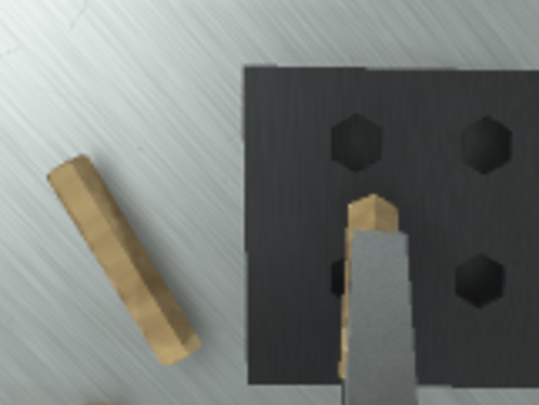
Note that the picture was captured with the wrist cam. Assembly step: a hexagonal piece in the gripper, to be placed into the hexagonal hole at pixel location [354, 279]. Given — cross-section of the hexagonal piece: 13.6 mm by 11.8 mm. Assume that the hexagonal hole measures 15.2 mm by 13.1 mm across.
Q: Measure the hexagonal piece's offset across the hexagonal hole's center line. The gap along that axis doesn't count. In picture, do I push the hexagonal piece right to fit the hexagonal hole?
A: No
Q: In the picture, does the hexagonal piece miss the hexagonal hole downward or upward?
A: It misses upward in the picture.
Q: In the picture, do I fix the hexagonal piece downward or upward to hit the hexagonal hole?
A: Fix it downward in the picture.
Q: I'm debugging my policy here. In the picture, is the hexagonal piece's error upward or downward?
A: Upward
